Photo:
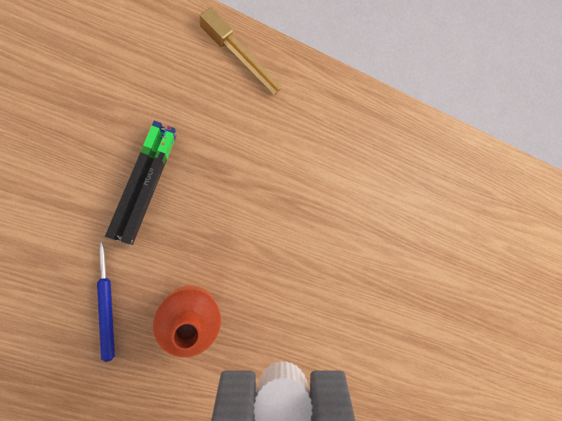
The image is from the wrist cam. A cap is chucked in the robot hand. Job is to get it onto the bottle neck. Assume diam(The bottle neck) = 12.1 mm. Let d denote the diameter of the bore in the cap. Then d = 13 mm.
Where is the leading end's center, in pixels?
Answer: x=282, y=387
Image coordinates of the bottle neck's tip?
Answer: x=186, y=336
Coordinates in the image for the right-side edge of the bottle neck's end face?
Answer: x=200, y=335
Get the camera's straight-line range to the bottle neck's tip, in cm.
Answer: 15.6 cm
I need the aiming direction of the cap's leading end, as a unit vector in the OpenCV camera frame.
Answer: [0.00, 0.17, 0.99]
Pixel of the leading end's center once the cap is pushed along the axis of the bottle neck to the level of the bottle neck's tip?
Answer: x=259, y=355
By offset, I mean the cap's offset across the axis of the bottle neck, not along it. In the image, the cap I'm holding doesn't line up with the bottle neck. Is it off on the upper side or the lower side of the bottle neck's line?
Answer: lower
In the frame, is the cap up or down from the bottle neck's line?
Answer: It's down from the line in the frame.
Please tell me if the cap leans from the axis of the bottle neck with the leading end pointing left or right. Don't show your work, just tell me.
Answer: right
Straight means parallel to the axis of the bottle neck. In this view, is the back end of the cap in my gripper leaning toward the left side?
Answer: Yes
